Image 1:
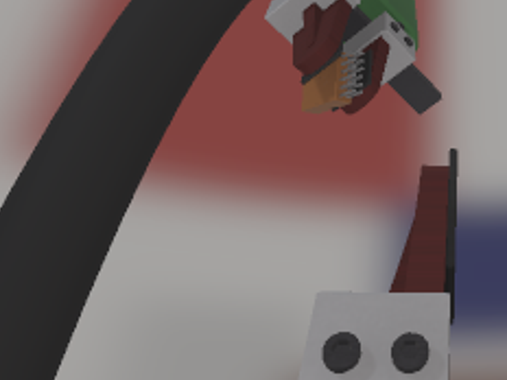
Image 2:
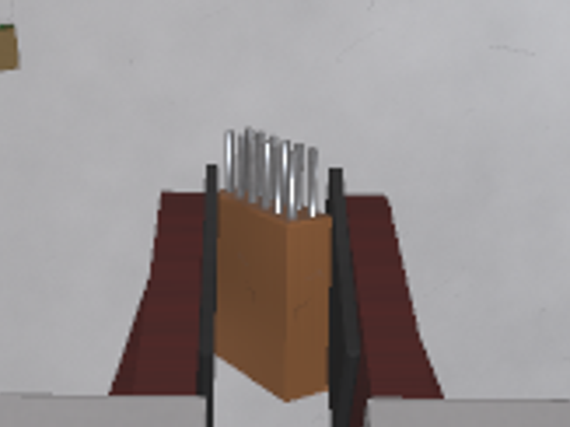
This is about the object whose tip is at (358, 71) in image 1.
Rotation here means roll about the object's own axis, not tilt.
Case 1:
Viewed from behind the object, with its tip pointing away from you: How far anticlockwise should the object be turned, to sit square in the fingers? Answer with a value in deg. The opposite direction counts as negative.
31
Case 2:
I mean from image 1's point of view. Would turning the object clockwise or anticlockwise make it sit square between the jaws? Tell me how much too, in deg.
Clockwise, 31°
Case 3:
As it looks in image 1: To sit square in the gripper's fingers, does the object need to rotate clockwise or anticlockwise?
Clockwise
